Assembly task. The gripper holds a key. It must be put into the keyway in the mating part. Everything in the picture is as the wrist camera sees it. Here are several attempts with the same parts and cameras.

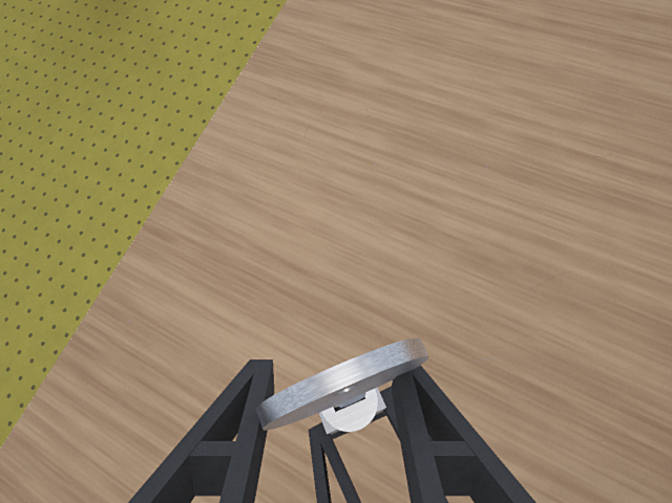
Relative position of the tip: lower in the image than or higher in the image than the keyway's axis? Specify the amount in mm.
Higher, 0.1 mm

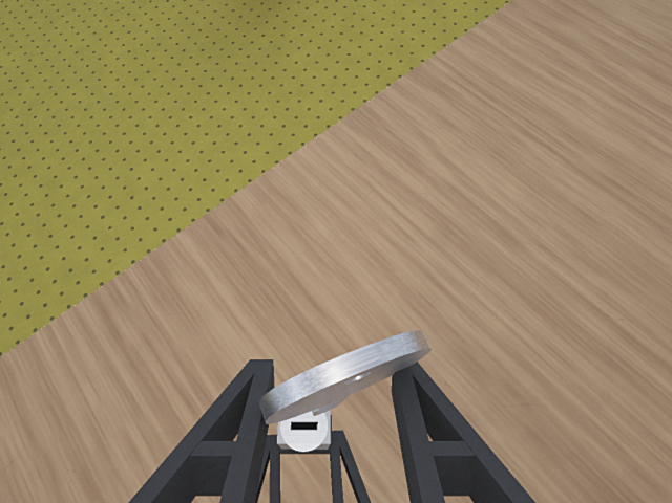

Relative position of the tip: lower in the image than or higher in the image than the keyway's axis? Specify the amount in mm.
Higher, 0.8 mm
